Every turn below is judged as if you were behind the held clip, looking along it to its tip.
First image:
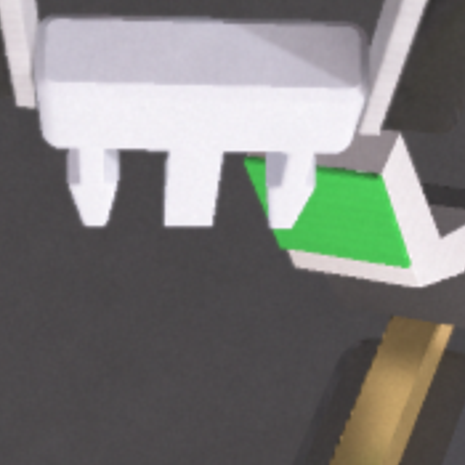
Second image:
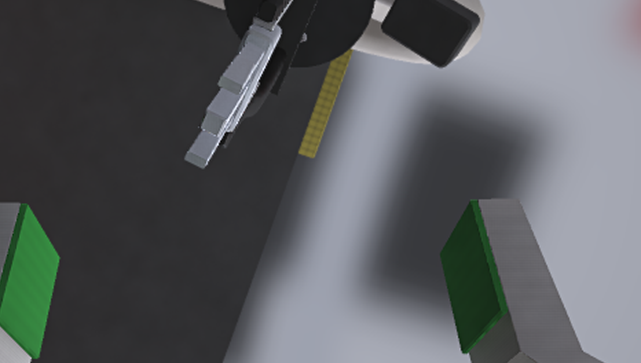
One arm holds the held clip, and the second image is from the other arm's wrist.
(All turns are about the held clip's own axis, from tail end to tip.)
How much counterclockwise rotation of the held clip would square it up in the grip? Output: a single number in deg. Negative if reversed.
-4
